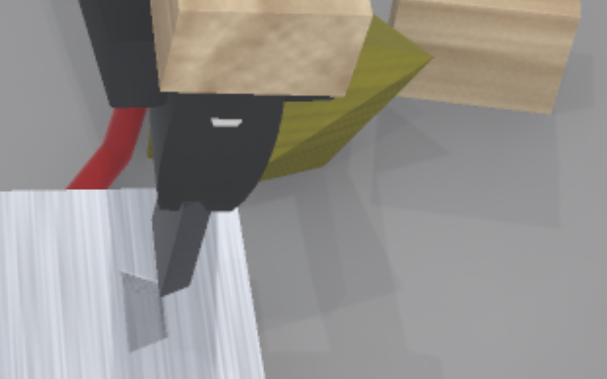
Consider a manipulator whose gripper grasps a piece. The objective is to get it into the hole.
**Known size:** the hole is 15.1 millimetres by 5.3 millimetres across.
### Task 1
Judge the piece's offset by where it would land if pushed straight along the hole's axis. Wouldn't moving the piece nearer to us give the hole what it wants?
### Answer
Yes
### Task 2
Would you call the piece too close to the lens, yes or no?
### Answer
No
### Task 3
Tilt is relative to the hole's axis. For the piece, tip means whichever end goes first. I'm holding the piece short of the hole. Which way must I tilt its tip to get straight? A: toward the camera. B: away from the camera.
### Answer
A
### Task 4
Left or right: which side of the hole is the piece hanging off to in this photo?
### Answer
right
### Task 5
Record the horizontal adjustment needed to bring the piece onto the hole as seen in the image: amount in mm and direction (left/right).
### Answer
3 mm left
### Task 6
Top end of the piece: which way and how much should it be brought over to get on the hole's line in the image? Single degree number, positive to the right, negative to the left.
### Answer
-5°
